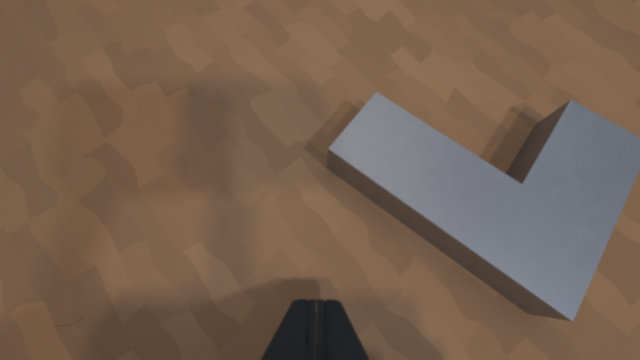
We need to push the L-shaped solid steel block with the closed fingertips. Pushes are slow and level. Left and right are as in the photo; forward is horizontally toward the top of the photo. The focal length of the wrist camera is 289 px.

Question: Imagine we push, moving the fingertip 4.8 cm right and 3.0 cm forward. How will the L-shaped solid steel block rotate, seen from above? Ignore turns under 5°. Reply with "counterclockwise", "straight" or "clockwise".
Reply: straight

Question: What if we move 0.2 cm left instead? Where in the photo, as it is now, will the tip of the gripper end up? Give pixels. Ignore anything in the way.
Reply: (311, 303)
